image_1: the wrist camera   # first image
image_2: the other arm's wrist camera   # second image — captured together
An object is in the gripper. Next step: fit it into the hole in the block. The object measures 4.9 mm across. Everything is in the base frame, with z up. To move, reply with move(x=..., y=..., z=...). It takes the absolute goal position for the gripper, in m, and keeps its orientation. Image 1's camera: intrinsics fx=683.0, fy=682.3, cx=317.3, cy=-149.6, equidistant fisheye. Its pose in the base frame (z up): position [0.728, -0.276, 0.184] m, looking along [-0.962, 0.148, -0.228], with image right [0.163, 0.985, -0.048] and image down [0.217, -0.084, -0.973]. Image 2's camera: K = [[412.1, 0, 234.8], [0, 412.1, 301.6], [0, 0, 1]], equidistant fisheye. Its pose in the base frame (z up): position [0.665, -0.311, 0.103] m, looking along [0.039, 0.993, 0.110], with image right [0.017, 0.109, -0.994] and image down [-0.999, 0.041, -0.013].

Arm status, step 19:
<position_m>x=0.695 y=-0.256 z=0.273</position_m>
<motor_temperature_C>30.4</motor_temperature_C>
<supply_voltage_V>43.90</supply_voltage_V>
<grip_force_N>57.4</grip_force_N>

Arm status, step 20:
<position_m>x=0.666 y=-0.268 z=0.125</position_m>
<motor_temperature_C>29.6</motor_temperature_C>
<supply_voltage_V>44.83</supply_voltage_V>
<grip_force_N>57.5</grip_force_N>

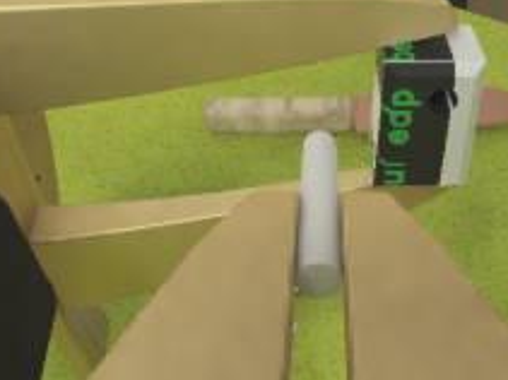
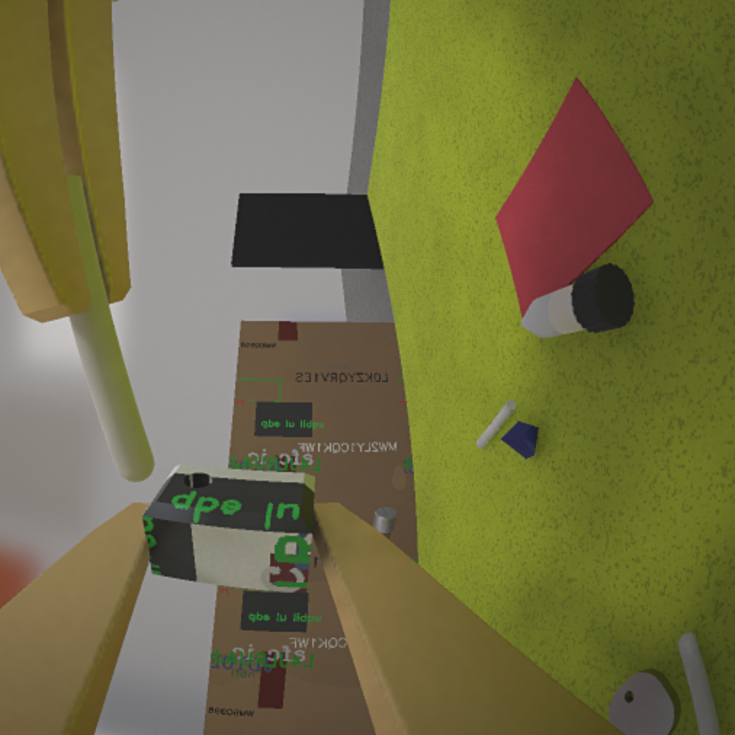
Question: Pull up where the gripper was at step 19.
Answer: x=0.695 y=-0.256 z=0.273
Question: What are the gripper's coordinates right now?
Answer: x=0.666 y=-0.268 z=0.125
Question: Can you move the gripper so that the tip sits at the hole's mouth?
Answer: move(x=0.657, y=-0.246, z=0.122)
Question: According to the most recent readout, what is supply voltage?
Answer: 44.83 V
